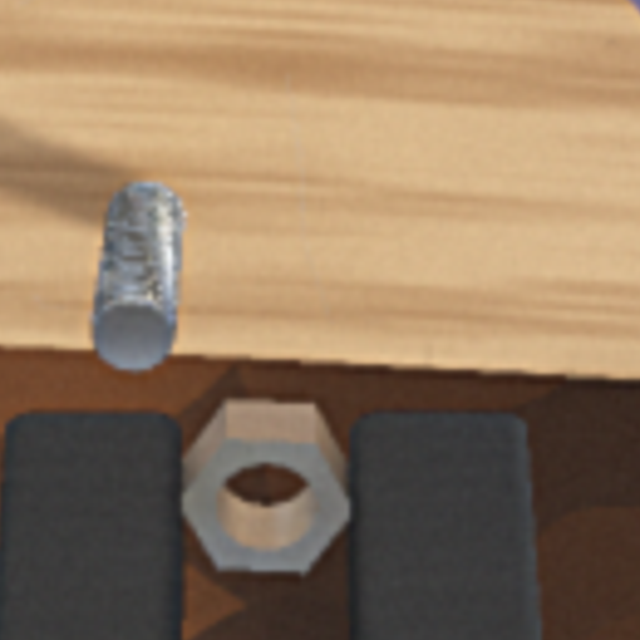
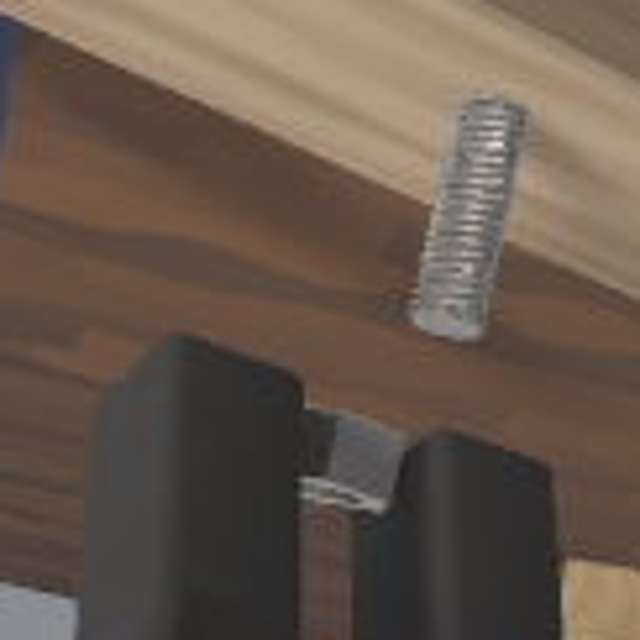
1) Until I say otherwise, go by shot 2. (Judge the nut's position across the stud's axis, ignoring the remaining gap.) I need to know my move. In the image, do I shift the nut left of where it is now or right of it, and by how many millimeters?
Right of it, 6.3 mm
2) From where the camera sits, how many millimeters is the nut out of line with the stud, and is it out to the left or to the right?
6.3 mm, to the left
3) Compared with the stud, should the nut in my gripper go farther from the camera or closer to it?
It should go farther from the camera.
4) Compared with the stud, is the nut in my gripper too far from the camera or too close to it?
It's too close to the camera.
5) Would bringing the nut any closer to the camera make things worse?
Yes
